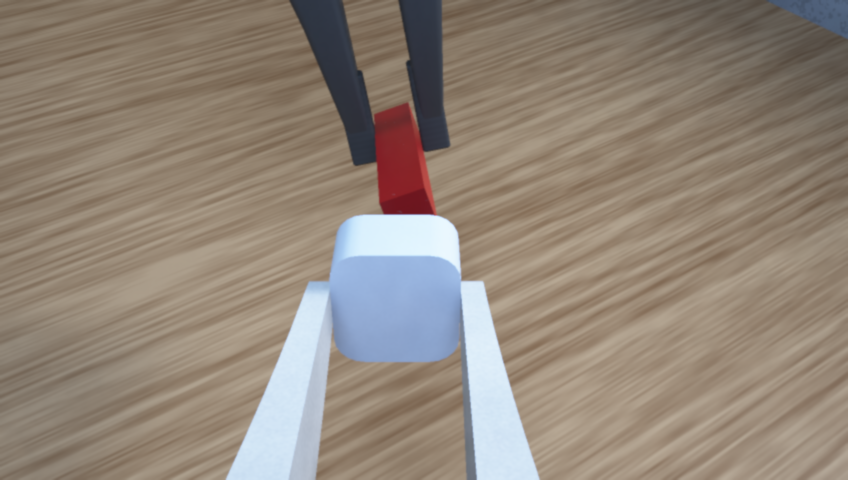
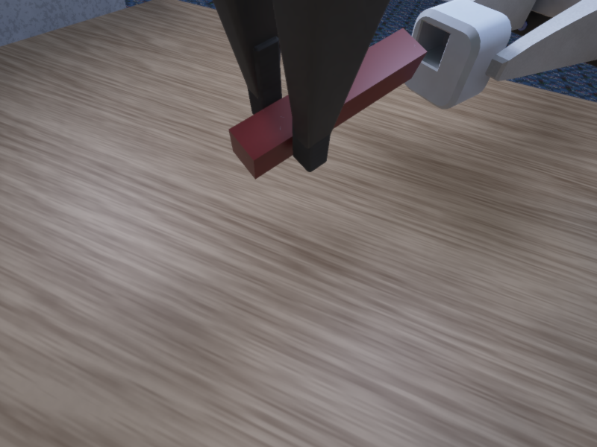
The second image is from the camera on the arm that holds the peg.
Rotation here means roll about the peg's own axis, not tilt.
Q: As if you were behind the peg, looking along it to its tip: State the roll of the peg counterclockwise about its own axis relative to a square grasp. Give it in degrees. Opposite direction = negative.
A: -8
